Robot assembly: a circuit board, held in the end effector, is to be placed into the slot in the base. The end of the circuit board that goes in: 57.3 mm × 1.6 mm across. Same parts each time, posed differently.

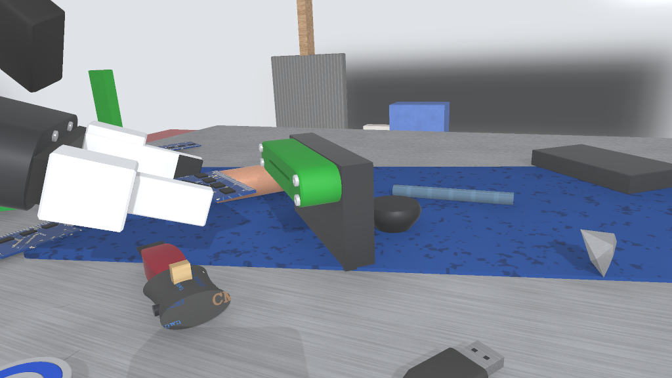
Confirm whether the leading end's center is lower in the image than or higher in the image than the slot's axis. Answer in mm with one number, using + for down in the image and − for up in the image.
3.9
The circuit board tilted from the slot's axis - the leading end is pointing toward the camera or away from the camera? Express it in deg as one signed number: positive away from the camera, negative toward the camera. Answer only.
14
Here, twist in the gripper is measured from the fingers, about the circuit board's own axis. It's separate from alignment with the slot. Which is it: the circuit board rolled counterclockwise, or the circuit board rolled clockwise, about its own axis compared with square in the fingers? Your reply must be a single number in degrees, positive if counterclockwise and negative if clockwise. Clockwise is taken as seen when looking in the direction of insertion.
0
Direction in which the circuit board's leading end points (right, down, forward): [0.82, -0.21, 0.53]
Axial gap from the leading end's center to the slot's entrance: 25.4 mm

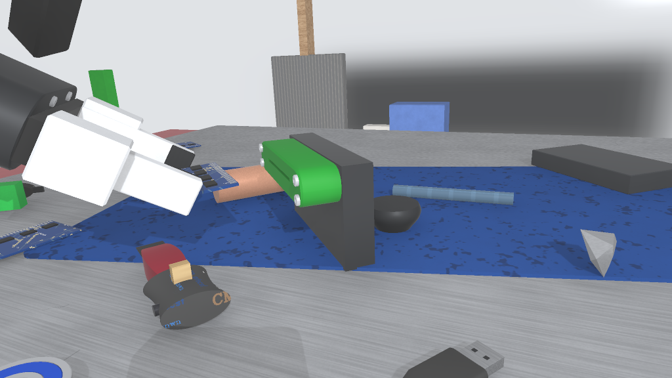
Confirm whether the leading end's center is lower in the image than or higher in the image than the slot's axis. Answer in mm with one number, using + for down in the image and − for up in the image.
-1.2
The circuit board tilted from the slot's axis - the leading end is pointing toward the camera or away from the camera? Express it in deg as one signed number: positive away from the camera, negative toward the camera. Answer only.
6
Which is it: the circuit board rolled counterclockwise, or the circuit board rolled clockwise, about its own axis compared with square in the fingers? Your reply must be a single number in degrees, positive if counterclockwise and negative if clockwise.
0
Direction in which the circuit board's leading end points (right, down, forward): [0.89, -0.22, 0.40]
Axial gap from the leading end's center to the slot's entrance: 30.4 mm

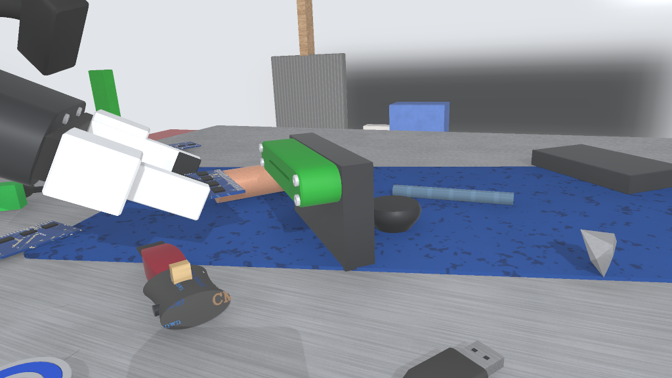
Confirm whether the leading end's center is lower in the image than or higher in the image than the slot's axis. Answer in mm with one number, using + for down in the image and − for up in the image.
3.3
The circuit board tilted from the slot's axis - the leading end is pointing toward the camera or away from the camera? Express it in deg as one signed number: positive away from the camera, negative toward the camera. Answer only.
7
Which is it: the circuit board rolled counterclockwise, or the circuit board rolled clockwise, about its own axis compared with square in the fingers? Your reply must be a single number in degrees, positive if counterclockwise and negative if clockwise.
0
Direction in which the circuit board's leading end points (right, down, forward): [0.89, -0.17, 0.43]
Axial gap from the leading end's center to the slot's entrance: 26.6 mm

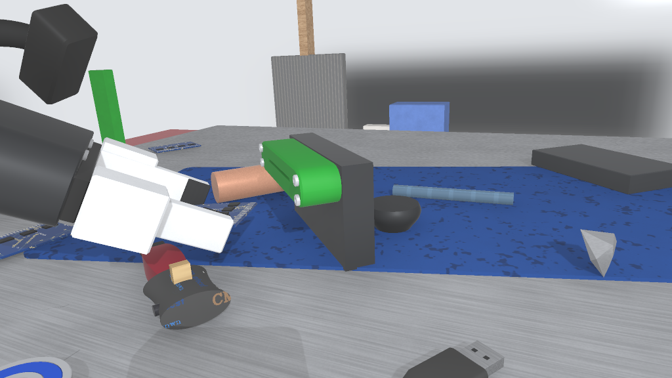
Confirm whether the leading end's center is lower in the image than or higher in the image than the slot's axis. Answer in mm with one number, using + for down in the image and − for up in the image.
23.7
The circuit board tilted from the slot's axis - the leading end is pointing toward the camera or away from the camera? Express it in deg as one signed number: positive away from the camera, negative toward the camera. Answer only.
-20
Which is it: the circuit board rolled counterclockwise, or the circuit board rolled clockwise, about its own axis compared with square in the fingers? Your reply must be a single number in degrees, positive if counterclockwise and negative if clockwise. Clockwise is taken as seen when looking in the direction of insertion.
7
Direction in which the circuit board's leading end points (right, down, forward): [1.00, -0.03, -0.03]
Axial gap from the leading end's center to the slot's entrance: 21.8 mm
